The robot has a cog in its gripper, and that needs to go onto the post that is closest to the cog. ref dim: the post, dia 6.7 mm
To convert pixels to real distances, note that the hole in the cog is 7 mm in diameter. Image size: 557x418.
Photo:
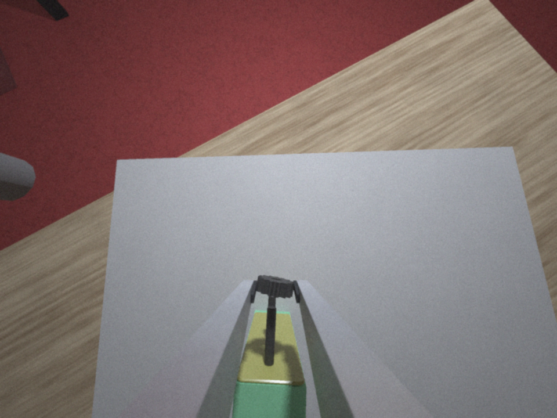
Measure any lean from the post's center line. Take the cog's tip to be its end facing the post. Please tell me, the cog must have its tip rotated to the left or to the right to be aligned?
To the right.
